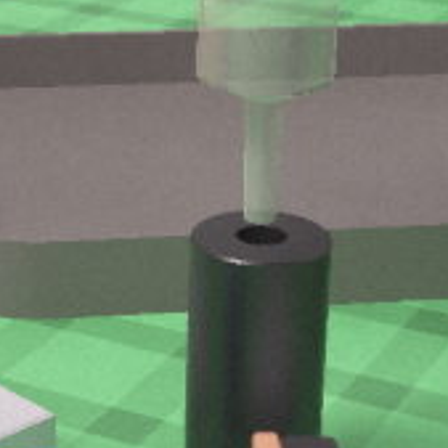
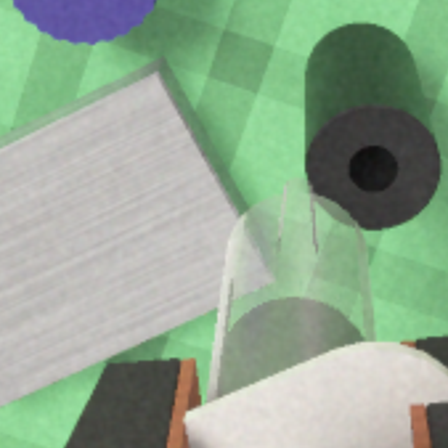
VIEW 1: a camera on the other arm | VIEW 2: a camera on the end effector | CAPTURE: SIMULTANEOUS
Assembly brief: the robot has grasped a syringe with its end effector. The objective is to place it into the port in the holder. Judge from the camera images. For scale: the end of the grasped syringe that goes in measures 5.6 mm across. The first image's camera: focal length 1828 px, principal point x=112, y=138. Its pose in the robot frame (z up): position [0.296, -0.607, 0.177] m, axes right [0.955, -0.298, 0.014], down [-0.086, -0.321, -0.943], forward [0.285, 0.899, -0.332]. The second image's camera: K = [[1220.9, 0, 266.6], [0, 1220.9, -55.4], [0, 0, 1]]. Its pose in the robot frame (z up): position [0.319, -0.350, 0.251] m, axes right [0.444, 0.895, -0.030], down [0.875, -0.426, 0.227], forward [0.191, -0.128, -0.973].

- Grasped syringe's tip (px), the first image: x=260, y=218
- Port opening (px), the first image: x=261, y=235
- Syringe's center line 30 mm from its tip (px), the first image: x=268, y=13
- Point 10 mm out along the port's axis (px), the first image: x=264, y=172
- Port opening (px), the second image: x=373, y=169
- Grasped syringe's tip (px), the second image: x=298, y=191
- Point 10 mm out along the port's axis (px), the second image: x=376, y=196
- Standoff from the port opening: 7.4 mm
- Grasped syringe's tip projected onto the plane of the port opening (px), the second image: x=298, y=171
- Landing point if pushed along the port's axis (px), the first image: x=258, y=266

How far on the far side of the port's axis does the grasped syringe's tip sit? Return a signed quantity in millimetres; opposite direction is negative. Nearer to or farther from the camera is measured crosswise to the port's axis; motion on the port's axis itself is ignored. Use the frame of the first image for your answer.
-11.6

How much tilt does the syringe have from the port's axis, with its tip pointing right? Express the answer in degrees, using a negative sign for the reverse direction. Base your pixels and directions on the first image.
0

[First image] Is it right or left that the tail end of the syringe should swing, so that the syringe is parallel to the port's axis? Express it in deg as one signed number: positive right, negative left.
0
